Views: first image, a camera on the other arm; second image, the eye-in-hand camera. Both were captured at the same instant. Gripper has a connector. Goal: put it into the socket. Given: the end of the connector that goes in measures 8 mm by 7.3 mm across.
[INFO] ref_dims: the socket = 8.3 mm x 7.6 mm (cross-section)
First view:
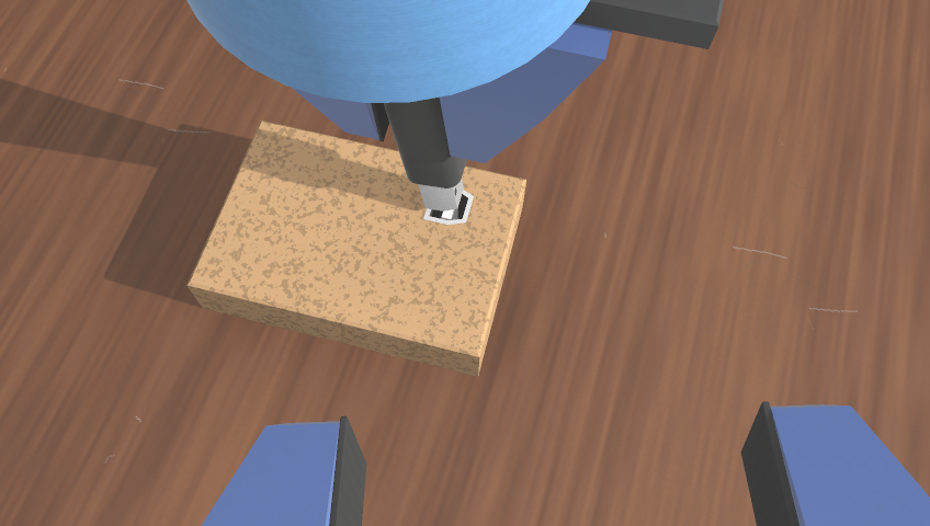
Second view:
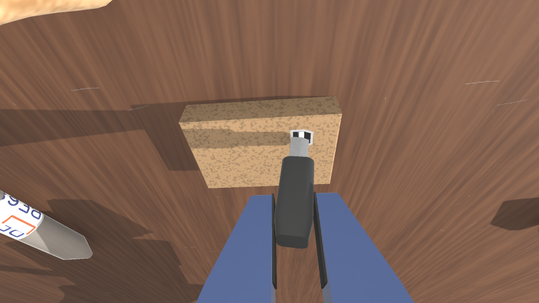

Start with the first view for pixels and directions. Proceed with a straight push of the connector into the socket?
No. Swing the connector's rear end 7.5 degrees to the right, pivoting on its tip. Move the connector 0.09 cm to the right. Then slide it straight in.
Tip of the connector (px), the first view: (445, 196)
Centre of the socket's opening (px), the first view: (449, 204)
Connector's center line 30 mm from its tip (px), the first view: (423, 114)
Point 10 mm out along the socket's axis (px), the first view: (449, 181)
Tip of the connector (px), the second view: (300, 143)
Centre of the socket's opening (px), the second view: (301, 138)
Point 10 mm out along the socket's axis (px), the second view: (303, 155)
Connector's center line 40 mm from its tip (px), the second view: (292, 234)
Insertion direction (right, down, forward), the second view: [0.01, -0.71, 0.70]
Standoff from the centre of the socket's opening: 0.32 cm
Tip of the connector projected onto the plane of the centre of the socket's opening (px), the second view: (299, 138)
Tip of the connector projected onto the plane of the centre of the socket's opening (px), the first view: (445, 203)
